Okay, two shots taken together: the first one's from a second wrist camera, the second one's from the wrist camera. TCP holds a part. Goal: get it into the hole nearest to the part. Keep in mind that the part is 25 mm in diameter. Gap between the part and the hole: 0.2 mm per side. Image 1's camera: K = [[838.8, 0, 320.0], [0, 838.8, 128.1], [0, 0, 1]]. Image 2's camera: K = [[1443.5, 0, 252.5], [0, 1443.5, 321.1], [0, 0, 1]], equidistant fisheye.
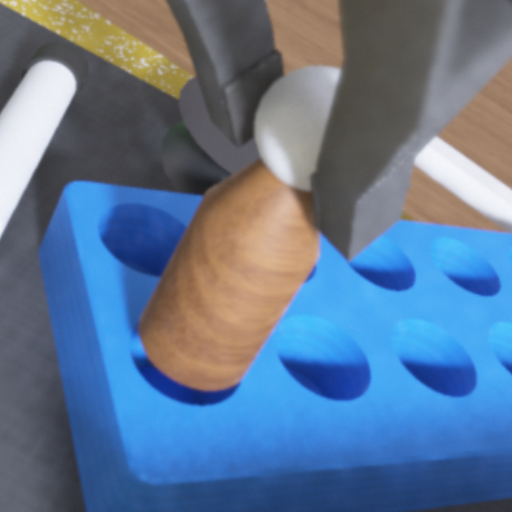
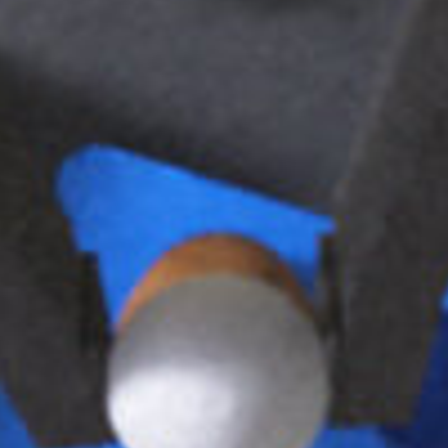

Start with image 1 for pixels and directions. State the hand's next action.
It's lined up and straight, so push it straight in.
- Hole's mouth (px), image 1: (187, 355)
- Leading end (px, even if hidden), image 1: (194, 342)
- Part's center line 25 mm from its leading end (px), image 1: (244, 256)
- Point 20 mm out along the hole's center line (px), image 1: (225, 289)
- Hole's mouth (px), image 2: (220, 318)
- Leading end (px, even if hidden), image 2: (221, 322)
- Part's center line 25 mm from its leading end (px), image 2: (220, 344)
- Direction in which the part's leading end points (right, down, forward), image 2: [-0.02, -0.11, 0.99]
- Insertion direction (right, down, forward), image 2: [-0.02, -0.11, 0.99]
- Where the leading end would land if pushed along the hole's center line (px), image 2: (221, 319)
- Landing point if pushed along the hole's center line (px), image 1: (187, 355)
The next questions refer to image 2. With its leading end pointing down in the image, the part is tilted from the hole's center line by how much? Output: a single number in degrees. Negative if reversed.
0
